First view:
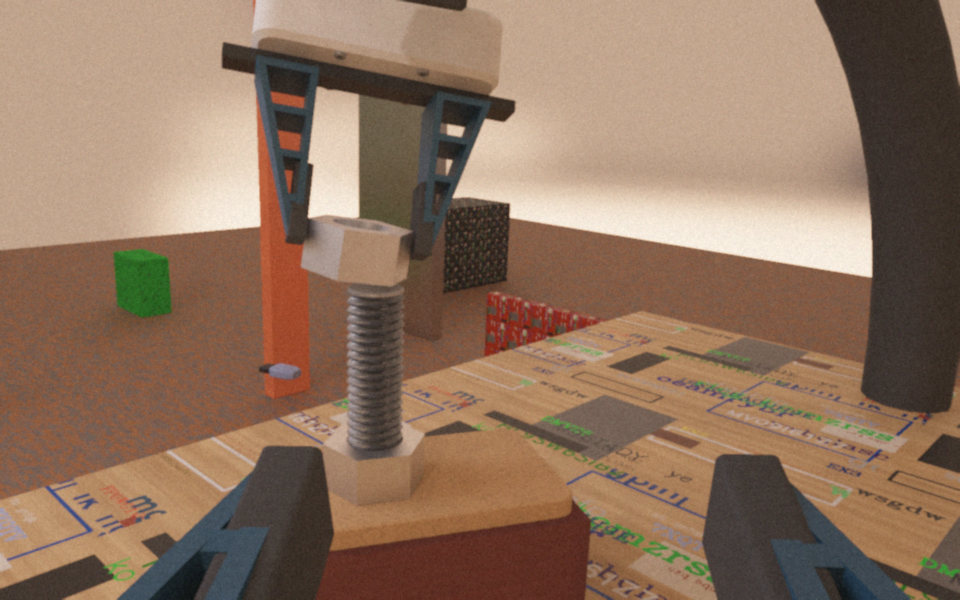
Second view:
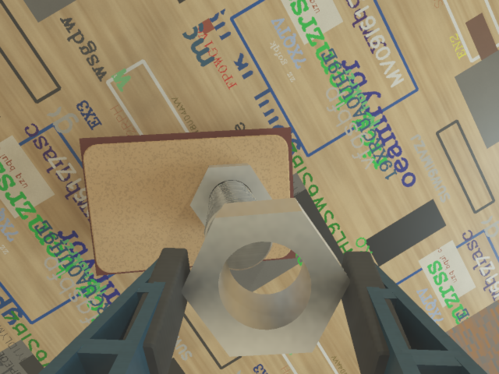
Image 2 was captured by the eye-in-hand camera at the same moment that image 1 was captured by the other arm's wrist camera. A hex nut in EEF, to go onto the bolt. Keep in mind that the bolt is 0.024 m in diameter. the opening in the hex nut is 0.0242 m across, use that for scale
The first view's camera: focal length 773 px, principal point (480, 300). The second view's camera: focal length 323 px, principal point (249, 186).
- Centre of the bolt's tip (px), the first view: (375, 287)
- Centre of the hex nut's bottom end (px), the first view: (354, 273)
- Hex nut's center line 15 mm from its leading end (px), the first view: (360, 237)
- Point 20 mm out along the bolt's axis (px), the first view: (376, 238)
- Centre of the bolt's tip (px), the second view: (239, 237)
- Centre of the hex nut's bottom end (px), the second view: (264, 258)
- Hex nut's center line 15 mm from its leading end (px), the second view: (264, 278)
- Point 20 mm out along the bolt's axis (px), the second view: (244, 258)
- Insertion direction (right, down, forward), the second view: [-0.09, -0.13, 0.99]
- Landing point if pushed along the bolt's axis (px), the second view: (262, 254)
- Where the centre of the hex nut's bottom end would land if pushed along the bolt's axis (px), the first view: (354, 284)

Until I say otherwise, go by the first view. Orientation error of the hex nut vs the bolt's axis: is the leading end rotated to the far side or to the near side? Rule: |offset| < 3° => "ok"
ok

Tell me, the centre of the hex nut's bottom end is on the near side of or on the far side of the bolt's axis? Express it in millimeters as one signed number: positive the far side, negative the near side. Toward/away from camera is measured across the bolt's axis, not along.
+4.8

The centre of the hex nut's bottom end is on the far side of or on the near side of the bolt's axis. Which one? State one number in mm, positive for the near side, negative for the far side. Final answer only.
-4.8

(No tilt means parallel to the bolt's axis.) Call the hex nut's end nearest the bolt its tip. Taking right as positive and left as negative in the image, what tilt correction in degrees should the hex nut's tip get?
8°

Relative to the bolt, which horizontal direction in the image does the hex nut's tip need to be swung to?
Right

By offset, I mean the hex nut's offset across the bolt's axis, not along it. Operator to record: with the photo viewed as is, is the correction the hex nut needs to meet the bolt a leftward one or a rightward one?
Rightward

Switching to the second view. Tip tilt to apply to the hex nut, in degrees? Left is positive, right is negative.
+8°
